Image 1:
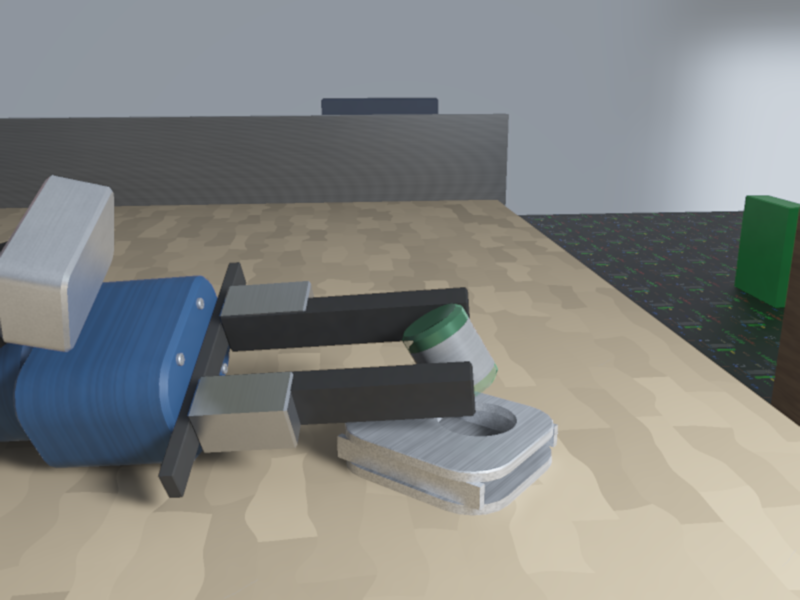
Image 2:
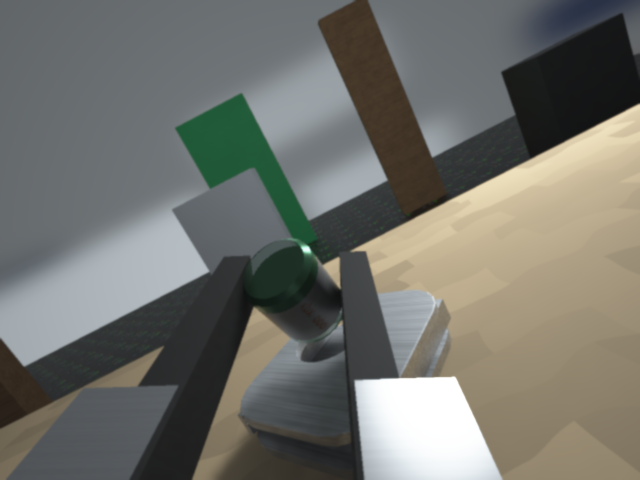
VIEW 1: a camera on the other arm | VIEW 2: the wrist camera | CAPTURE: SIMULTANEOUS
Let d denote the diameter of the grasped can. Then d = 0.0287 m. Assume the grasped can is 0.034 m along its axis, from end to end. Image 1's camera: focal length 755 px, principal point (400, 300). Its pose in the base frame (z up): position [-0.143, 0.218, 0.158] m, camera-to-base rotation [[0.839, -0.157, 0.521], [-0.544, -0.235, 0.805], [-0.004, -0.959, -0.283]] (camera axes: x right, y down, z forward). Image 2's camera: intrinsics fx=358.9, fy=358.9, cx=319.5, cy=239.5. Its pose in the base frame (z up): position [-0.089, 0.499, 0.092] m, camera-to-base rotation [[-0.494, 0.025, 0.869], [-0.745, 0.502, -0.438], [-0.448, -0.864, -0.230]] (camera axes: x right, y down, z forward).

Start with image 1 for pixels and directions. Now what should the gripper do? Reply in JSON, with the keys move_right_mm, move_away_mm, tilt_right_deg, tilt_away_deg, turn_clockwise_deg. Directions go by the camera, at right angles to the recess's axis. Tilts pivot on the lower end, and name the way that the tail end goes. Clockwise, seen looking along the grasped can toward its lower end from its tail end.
{"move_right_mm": 3.2, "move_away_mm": -0.3, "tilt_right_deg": 30, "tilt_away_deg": 1, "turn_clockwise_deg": 0}
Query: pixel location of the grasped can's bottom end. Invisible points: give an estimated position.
(470, 387)
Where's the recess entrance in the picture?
(476, 418)
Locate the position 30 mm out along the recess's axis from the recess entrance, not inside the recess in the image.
(478, 352)
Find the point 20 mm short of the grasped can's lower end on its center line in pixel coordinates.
(446, 348)
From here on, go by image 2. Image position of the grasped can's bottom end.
(315, 312)
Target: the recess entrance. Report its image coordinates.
(330, 335)
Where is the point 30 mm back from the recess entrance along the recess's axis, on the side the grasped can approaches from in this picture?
(298, 277)
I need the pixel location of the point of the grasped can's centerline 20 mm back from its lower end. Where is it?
(292, 288)
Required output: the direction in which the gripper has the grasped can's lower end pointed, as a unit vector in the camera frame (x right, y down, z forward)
[0.42, 0.60, 0.68]
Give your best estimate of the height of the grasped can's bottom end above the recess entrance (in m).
0.0139 m
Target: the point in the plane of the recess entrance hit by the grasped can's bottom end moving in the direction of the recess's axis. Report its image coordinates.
(329, 339)
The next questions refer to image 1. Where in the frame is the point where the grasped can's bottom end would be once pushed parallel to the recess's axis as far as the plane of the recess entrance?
(469, 417)
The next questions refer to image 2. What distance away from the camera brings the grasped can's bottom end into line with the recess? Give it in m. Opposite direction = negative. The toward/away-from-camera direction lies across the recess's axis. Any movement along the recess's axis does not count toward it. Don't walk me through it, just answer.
0.0029
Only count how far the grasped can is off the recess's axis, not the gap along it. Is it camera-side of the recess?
Yes.
